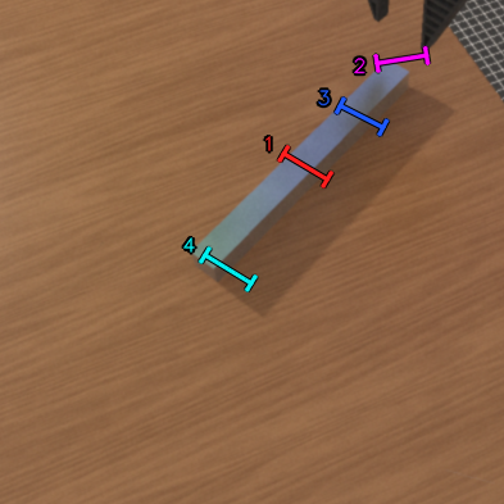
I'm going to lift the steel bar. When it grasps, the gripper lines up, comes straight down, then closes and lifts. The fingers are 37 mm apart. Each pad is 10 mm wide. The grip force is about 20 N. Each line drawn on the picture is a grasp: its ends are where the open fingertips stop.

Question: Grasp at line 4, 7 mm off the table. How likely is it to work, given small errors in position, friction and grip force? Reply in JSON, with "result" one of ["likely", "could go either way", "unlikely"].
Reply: {"result": "unlikely"}
